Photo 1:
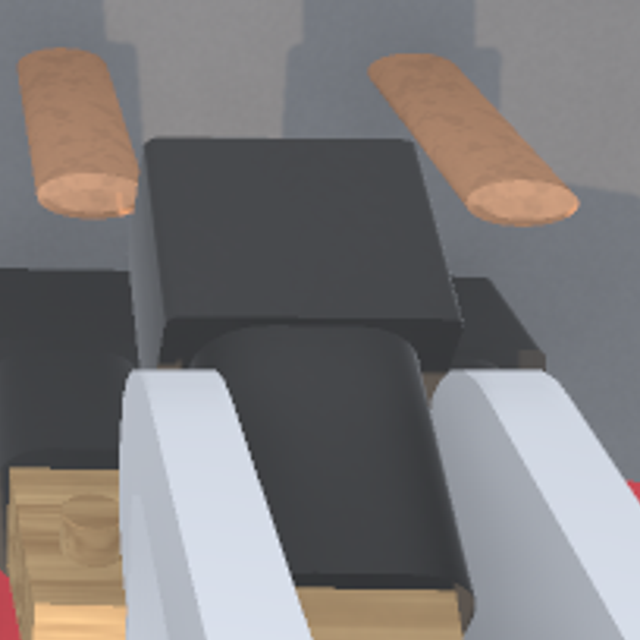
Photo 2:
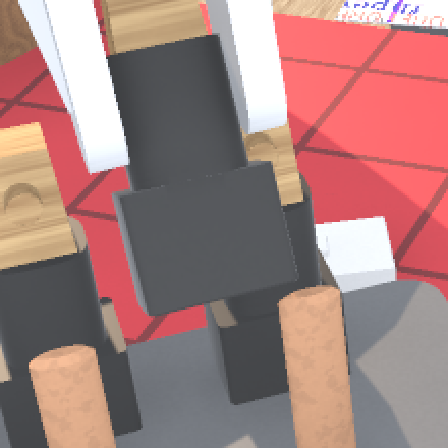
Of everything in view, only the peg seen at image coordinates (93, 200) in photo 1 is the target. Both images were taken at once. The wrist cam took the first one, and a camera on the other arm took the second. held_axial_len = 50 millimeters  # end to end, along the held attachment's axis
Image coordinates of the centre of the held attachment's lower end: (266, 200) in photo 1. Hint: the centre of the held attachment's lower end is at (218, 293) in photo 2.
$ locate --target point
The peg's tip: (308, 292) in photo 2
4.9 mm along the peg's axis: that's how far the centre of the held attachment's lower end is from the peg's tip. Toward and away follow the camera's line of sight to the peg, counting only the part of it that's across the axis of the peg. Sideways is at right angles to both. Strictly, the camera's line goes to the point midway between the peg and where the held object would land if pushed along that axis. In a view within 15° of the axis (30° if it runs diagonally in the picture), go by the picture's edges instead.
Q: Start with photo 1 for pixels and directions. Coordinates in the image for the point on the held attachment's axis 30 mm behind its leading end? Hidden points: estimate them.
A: (334, 578)

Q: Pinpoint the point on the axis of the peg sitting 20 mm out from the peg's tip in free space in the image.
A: (119, 315)

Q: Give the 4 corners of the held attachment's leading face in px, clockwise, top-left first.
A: (143, 134), (418, 136), (380, 262), (126, 259)

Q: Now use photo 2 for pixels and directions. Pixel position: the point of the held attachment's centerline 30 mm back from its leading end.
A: (164, 69)

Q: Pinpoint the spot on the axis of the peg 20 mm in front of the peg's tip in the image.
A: (293, 168)

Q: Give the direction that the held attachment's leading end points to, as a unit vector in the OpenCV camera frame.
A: [0.21, 0.97, 0.14]

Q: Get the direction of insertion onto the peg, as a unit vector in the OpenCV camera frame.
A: [0.03, 0.81, 0.58]

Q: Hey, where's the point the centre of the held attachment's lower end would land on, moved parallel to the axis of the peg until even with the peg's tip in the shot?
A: (222, 323)

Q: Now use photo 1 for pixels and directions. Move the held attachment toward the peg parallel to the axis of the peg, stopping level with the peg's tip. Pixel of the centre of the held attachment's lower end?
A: (254, 175)

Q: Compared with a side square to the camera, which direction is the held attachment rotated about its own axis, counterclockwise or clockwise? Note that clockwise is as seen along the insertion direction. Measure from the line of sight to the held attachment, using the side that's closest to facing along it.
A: Clockwise

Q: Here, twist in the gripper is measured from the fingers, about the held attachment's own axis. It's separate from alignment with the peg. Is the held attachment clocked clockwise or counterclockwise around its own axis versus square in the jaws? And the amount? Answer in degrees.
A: Counterclockwise, 0.9°

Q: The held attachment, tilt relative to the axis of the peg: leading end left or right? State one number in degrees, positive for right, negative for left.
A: 9.3

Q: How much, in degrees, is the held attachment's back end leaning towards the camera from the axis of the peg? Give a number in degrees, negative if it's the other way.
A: -27.6

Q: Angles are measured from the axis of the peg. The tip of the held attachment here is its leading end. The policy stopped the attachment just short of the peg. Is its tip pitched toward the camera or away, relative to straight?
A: Its tip is pitched toward the camera.

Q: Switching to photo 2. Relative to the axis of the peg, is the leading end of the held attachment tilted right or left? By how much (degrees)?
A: Right, 5.3°
